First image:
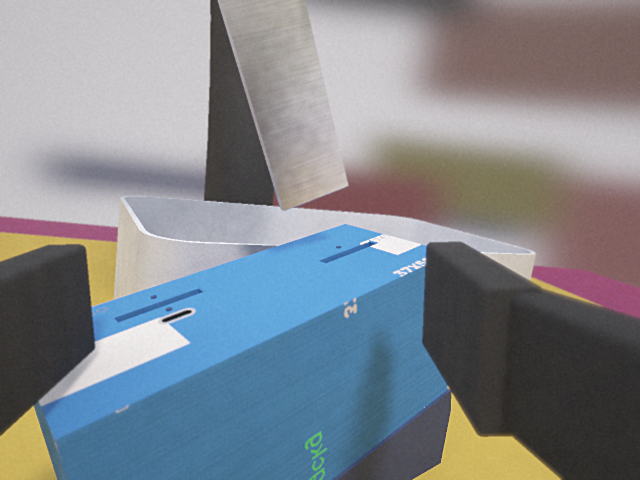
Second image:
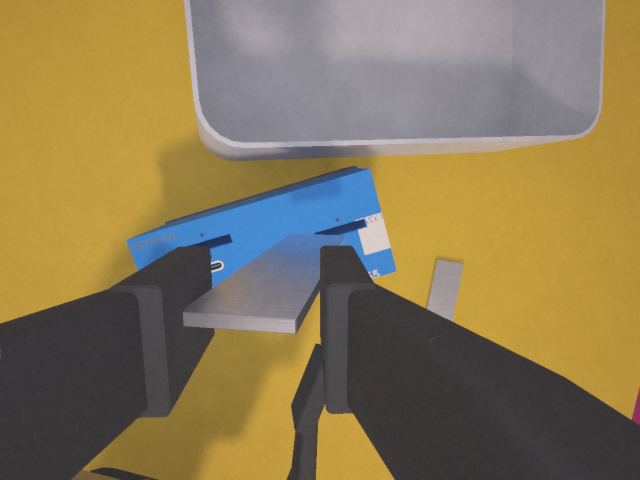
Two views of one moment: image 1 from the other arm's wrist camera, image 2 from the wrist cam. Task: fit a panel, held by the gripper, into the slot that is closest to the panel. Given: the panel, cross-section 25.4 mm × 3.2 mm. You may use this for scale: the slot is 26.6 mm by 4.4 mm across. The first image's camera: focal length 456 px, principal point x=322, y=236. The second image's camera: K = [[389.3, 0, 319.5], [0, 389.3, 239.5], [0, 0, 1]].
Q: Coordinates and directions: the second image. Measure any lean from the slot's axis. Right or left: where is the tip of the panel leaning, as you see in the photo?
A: right
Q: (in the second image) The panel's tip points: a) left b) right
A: b
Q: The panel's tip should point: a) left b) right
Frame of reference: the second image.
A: a
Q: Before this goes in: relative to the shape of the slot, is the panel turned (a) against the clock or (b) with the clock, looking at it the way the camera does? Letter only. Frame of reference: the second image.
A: b
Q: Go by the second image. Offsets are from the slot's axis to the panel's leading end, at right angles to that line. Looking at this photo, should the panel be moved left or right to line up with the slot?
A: It should be moved right.
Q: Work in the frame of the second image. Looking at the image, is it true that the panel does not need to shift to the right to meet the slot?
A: No
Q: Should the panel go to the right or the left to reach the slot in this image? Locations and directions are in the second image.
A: The right
